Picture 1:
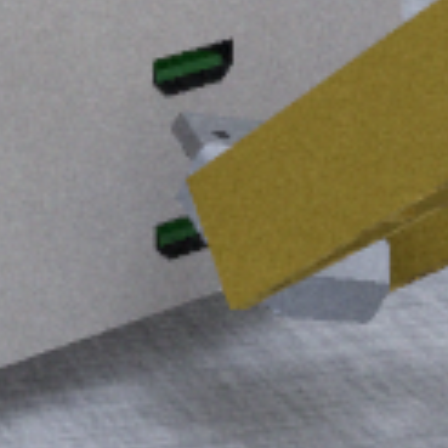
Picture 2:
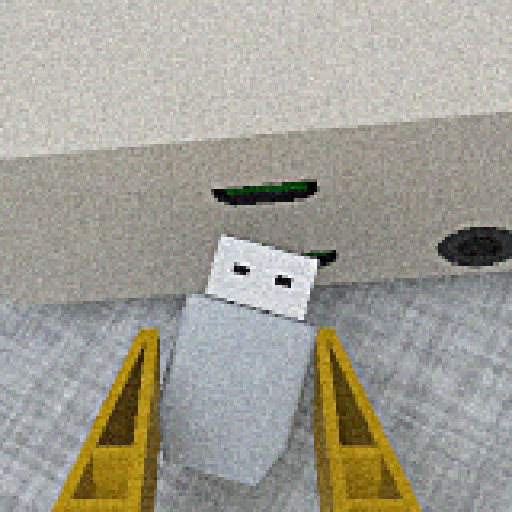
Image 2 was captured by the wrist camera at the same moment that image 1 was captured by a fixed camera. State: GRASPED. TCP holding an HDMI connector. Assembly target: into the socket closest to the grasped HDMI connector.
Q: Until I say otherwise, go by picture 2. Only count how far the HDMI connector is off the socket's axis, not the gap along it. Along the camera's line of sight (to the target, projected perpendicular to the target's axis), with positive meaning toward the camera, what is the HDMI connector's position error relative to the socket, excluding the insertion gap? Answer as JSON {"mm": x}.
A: {"mm": -7}

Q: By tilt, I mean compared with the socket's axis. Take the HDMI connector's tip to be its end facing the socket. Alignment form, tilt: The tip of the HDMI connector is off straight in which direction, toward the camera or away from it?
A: The tip is off straight by 29° toward the camera.

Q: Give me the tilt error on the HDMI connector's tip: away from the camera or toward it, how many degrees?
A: Toward the camera, 29°

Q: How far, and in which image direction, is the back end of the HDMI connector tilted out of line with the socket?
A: 14° to the left

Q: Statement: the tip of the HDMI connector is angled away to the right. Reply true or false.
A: true
